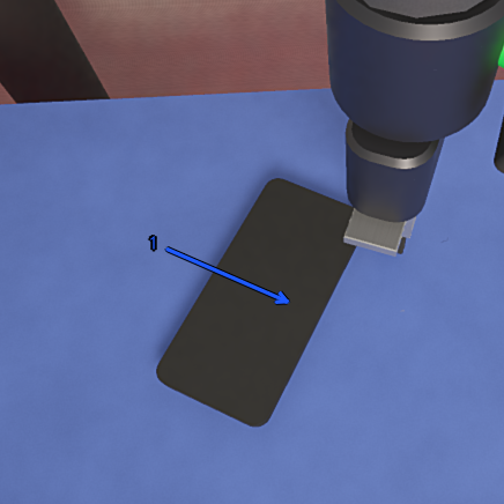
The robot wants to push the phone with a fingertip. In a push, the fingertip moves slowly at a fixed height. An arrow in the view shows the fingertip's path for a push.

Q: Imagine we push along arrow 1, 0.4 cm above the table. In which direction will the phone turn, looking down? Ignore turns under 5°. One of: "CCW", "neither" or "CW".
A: neither
